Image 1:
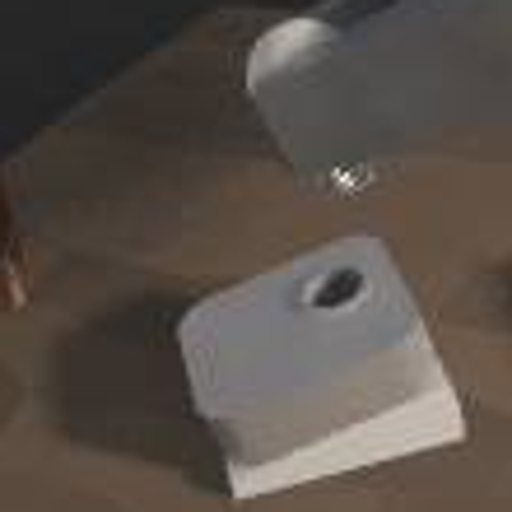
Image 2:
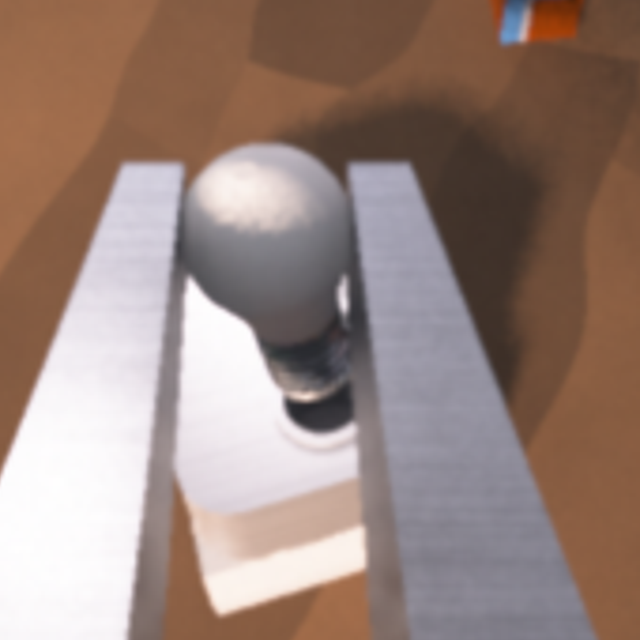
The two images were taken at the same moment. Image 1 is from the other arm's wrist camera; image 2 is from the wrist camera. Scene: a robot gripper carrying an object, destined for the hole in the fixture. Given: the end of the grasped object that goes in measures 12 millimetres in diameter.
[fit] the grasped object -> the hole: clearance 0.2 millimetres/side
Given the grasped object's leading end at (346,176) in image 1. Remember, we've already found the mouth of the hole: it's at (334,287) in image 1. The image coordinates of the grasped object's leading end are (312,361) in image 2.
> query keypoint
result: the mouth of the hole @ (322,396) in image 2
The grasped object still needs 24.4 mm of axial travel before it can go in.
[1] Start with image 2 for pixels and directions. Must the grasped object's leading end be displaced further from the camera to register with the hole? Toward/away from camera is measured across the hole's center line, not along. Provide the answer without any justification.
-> Yes

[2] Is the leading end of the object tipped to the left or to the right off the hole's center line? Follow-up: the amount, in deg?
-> Right, 6 deg

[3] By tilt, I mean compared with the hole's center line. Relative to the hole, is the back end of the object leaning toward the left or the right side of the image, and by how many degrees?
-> Toward the left side, 6 degrees

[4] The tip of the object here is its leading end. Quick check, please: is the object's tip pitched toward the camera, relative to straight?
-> Yes

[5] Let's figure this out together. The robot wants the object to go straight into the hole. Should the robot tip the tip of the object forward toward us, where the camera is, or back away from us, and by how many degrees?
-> Back away from us, 3 degrees.

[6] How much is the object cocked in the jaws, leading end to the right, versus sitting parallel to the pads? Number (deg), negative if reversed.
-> 14

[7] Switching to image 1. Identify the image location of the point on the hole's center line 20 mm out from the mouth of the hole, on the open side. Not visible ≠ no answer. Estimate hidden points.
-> (302,211)

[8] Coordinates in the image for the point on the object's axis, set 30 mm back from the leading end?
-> (292,53)

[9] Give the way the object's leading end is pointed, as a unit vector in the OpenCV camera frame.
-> [0.22, 0.62, 0.75]

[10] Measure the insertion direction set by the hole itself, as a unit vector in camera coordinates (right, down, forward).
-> [0.21, 0.71, 0.68]

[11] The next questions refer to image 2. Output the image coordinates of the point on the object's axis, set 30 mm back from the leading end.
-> (255,202)

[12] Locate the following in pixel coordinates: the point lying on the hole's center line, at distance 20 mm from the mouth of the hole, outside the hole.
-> (308,315)

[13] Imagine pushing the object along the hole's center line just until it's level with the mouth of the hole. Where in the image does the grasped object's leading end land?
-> (330,461)

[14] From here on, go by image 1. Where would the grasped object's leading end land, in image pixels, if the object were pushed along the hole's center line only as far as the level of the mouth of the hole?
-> (382,272)

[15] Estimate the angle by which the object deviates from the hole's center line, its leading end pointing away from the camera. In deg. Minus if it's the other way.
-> 6

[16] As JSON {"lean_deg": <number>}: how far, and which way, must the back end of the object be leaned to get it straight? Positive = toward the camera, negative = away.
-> {"lean_deg": -6}
